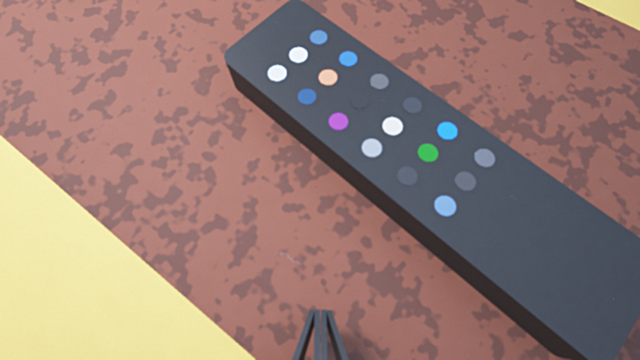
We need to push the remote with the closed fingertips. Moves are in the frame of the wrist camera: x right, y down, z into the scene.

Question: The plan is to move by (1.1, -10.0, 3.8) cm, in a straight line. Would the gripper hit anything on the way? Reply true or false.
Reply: true

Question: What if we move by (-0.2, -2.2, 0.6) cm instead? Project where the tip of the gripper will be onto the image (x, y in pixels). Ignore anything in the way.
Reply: (314, 246)

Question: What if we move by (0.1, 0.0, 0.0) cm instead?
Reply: (324, 317)

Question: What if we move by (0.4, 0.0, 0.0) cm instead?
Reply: (332, 316)

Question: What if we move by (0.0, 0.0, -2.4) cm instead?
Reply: (320, 352)
